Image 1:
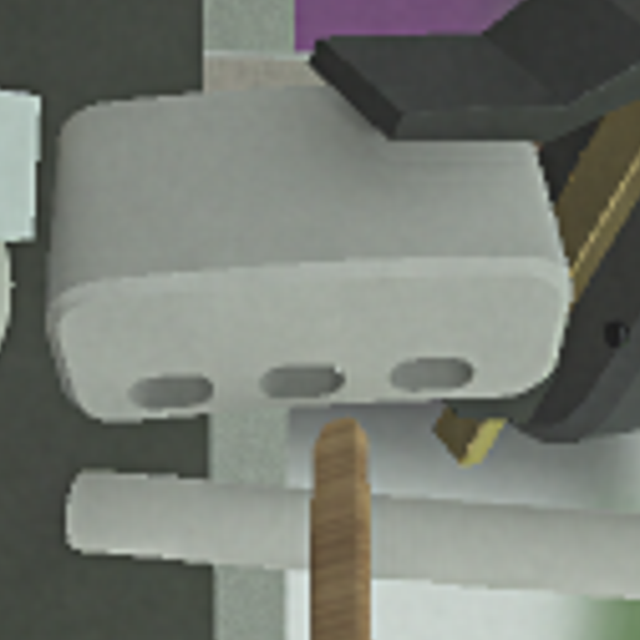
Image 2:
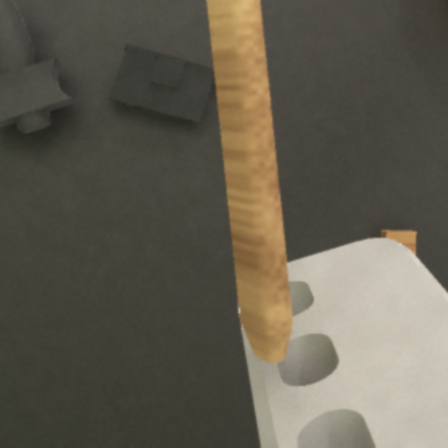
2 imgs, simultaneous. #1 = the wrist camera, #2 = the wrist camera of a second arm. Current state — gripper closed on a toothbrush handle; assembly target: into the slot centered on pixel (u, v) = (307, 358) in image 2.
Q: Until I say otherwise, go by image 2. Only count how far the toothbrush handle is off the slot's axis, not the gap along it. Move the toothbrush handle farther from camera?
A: Yes
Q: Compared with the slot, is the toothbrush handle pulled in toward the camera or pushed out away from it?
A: Pulled in
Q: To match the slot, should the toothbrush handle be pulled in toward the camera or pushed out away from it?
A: Pushed out
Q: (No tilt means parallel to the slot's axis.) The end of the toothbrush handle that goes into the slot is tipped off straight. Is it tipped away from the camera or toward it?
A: toward
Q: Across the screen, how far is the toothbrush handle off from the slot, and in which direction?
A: 4.1 mm to the left
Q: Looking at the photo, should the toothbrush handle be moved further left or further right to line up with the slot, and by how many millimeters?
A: Further right, 4.1 mm
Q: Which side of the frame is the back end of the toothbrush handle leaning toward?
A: Right
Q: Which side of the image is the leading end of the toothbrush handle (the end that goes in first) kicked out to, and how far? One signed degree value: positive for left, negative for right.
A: 6°
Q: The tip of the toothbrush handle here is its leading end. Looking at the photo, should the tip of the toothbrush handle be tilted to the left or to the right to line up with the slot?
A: To the right.
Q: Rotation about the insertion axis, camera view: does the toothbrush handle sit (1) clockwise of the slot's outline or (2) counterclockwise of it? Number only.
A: 2
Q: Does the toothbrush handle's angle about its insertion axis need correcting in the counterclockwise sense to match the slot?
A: No.
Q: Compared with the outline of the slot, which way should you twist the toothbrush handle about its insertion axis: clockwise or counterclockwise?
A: Twist it clockwise.
